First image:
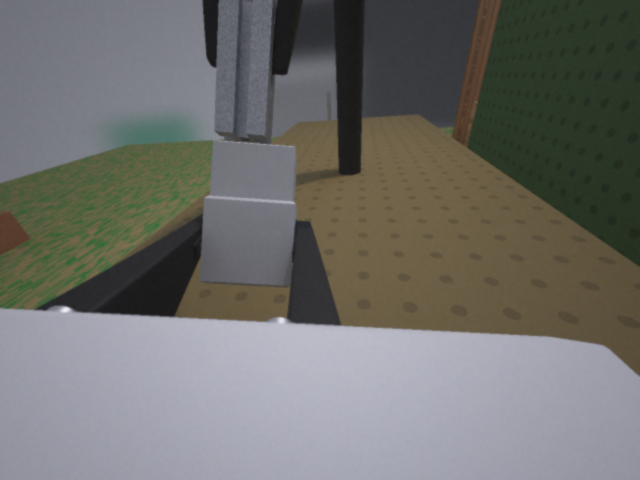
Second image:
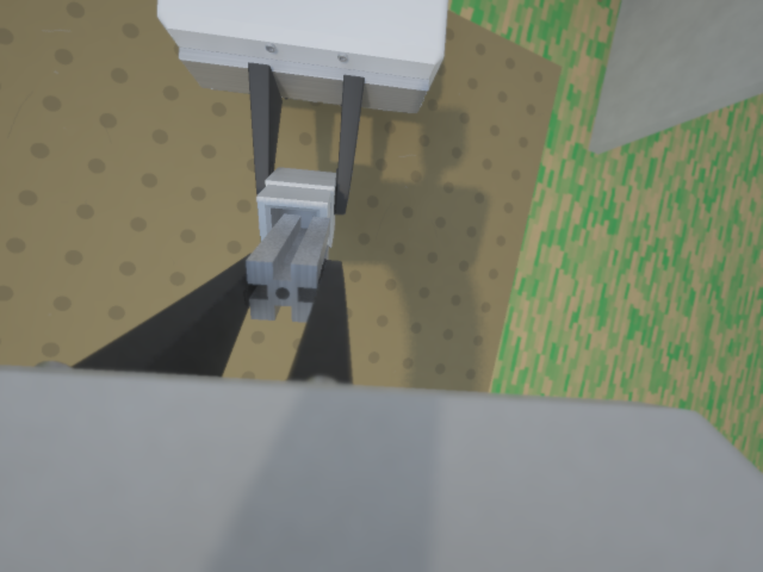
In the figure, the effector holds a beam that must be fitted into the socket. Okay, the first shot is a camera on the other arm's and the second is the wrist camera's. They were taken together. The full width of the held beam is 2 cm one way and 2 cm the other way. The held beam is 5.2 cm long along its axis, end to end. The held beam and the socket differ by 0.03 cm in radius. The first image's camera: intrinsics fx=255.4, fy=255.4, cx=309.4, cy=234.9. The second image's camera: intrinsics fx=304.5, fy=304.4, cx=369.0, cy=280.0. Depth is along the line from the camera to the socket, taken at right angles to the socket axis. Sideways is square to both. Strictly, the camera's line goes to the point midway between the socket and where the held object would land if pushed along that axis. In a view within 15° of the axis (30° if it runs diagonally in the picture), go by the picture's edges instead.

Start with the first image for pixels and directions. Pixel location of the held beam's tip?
(245, 139)

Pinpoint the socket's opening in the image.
(260, 154)

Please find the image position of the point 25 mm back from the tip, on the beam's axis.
(248, 79)

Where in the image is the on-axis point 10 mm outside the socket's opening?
(262, 131)

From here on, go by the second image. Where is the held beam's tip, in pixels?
(307, 237)

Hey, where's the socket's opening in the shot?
(293, 232)

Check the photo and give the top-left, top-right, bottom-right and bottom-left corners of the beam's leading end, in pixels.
(284, 213), (330, 218), (328, 259), (285, 256)

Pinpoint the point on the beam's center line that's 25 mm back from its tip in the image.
(297, 259)

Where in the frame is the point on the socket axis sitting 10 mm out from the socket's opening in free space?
(289, 241)

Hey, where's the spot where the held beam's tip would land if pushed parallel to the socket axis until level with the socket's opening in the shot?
(308, 232)

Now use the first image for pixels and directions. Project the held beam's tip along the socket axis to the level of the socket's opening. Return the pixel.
(244, 153)

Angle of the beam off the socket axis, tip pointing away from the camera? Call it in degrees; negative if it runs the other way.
+5

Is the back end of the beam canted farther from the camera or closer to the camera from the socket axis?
Closer

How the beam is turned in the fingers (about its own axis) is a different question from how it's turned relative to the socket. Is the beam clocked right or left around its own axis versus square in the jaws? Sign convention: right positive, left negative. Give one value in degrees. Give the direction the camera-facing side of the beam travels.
0

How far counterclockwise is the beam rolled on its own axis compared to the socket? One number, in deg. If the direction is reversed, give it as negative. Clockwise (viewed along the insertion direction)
0

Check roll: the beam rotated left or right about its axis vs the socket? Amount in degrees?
0 deg

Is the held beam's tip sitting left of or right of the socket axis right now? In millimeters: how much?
7.0 mm left

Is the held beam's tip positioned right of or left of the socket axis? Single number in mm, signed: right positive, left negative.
-7.0
